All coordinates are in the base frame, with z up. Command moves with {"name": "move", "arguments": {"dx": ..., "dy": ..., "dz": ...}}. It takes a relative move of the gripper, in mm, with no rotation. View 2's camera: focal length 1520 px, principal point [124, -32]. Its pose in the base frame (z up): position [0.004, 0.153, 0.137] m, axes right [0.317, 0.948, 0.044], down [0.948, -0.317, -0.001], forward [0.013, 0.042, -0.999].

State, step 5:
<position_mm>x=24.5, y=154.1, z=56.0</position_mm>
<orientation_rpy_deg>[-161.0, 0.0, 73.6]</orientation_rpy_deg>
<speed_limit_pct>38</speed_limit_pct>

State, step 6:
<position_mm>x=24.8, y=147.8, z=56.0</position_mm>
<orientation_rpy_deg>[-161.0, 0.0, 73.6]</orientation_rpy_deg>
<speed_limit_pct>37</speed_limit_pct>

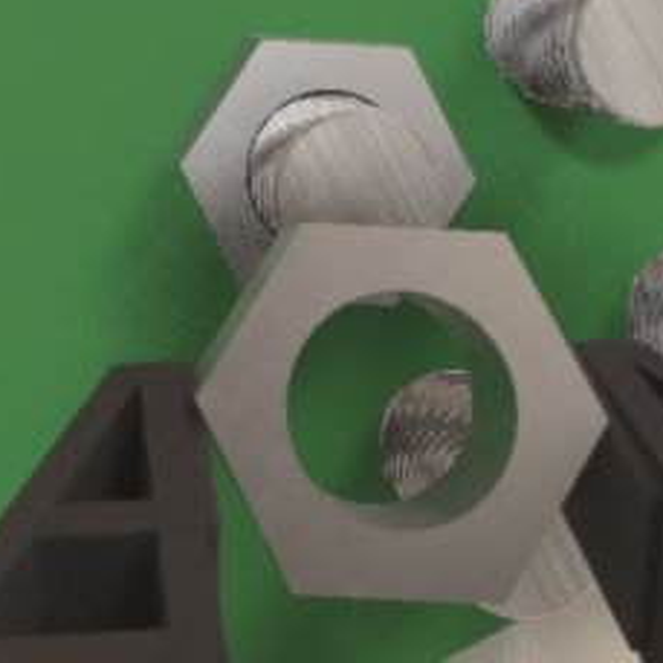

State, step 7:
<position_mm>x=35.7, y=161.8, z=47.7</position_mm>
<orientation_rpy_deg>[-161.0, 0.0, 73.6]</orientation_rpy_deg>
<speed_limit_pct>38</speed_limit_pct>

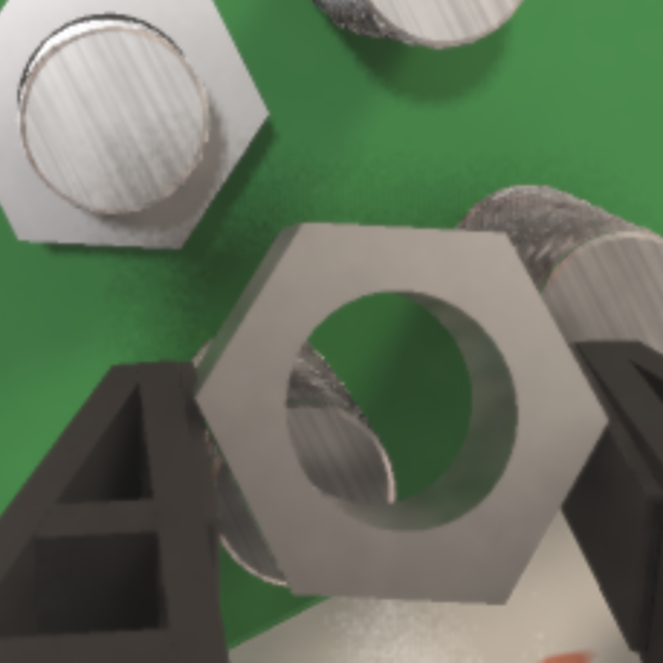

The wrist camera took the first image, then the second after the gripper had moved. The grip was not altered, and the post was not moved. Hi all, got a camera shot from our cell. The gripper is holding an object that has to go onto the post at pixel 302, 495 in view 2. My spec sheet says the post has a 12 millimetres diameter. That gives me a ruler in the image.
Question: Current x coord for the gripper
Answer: 35.7 mm
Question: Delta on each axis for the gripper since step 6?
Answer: x=10.9, y=14.0, z=-8.3
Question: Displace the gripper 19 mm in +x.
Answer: {"name": "move", "arguments": {"dx": 19.0, "dy": 0.0, "dz": 0.0}}
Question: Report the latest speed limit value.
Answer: 38%
